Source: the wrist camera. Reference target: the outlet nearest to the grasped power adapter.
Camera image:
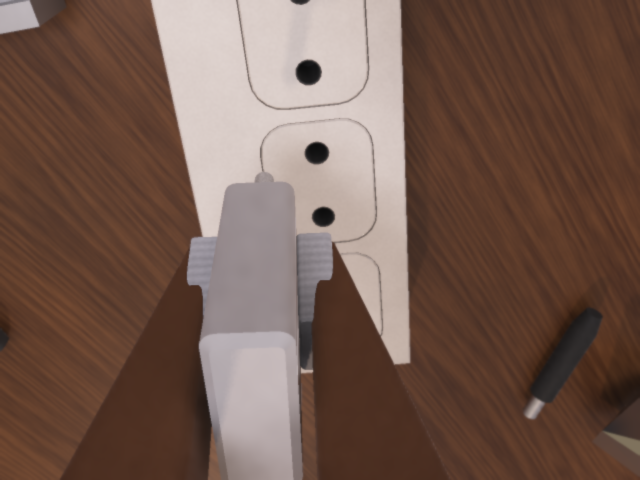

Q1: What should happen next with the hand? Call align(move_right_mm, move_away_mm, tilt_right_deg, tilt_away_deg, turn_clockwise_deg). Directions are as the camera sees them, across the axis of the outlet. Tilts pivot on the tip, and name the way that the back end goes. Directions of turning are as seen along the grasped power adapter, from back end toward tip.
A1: align(13.4, 3.0, 0, -3, -4)
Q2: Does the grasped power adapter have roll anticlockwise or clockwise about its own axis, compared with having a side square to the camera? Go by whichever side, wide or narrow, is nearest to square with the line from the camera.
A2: Anticlockwise
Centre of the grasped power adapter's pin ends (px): (267, 214)
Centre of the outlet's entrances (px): (320, 185)
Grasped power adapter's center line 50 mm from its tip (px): (258, 369)
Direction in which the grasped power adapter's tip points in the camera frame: [-0.04, -0.56, 0.83]
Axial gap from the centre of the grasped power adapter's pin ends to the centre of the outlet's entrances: 21.1 mm
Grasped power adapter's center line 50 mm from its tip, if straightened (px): (257, 357)
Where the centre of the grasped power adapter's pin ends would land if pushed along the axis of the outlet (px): (269, 175)
